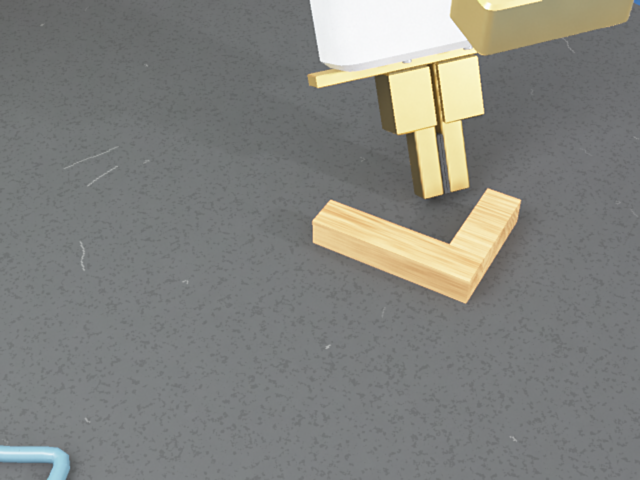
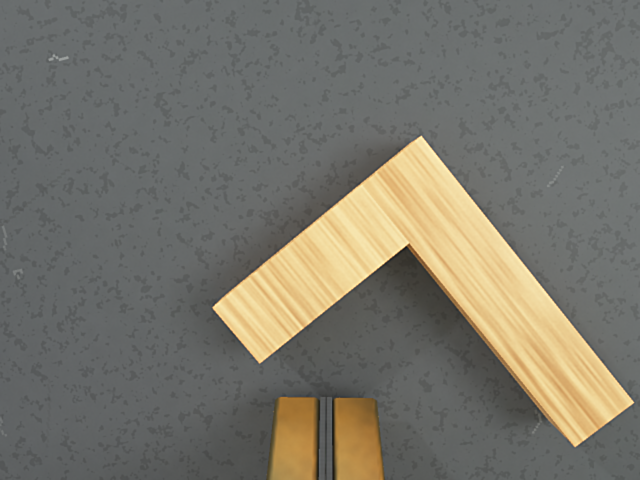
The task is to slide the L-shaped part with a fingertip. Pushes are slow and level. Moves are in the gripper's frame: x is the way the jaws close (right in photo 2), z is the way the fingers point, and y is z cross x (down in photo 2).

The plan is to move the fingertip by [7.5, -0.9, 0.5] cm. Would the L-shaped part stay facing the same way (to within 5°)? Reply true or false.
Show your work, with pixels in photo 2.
The push goes from [325, 413] to [594, 380].
In photo 2, it goes mostly right.
The center of mass is at [425, 283].
The push's line passes below the center of mass.
Pushing right, below the center of mass, turns it counterclockwise.
Answer: false

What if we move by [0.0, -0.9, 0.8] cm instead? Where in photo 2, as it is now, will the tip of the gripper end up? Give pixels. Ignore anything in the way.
[326, 371]

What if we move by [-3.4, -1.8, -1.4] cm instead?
[186, 410]
